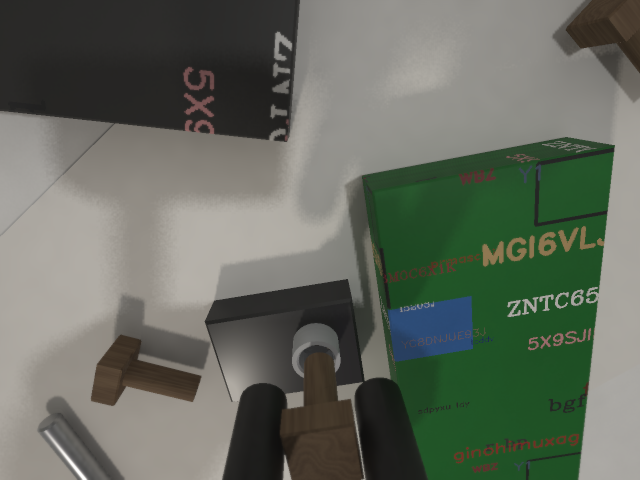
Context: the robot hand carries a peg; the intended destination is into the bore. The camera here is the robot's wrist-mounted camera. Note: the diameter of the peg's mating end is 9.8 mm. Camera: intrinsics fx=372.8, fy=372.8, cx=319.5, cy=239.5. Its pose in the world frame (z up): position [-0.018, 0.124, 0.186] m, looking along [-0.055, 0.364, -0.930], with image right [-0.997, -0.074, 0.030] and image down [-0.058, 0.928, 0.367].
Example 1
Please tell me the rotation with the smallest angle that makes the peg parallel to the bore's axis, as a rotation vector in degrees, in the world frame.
[-3, 0, 0]
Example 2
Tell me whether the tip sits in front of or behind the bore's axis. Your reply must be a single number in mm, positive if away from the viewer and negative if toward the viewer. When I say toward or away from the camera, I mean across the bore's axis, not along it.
0.0
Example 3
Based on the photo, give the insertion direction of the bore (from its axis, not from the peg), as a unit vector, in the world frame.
[0.00, 0.00, -1.00]
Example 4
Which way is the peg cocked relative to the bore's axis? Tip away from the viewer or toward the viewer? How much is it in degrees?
3.5 degrees away
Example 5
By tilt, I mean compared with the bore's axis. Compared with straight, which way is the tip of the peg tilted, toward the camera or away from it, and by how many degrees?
Away from the camera, 3.5°
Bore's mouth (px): [316, 361]
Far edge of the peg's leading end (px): [319, 377]
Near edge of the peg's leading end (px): [318, 352]
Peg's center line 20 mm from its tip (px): [321, 411]
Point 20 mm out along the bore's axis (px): [317, 409]
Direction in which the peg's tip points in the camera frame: [-0.03, -0.31, 0.95]
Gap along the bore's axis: 2.0 mm
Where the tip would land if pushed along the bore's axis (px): [319, 361]
